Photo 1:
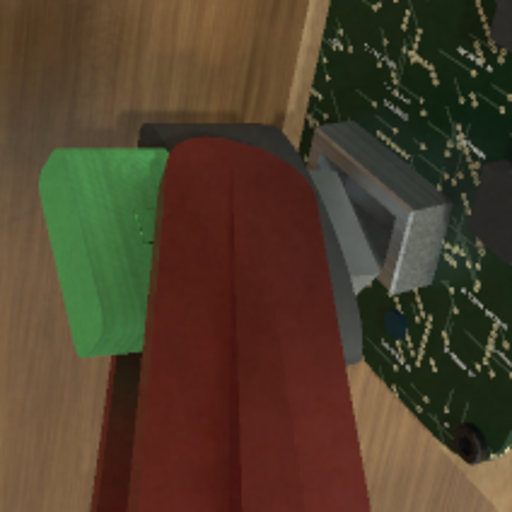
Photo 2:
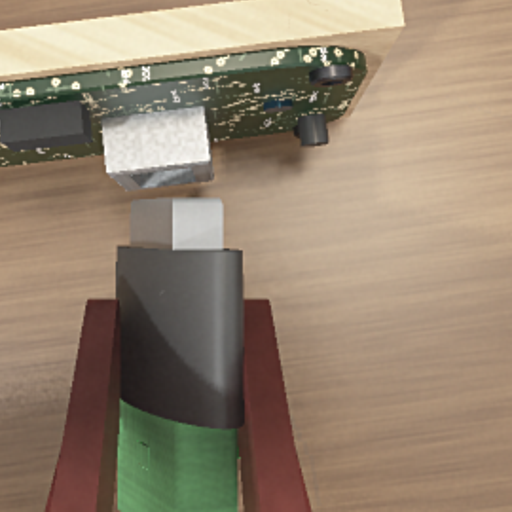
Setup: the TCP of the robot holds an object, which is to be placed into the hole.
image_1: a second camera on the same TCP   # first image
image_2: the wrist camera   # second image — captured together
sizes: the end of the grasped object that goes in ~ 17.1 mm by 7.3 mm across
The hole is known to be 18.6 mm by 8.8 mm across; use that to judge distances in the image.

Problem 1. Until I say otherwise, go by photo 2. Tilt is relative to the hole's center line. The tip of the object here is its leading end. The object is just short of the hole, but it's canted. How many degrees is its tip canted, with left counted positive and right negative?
-6°
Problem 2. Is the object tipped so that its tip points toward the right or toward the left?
Its tip points toward the right.
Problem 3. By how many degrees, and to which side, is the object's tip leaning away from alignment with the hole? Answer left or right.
6 degrees, right
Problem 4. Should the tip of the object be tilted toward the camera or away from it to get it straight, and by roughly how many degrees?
Away from the camera, 4°
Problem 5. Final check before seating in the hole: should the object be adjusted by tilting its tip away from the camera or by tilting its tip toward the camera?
It should be adjusted by tilting its tip 4° away from the camera.
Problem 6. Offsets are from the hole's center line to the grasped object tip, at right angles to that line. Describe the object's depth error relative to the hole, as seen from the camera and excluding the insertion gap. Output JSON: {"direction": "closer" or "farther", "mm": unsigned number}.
{"direction": "closer", "mm": 4.0}
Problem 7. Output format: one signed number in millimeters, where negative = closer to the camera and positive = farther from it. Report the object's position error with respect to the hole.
-4.0
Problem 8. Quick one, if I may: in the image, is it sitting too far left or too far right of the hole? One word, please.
right
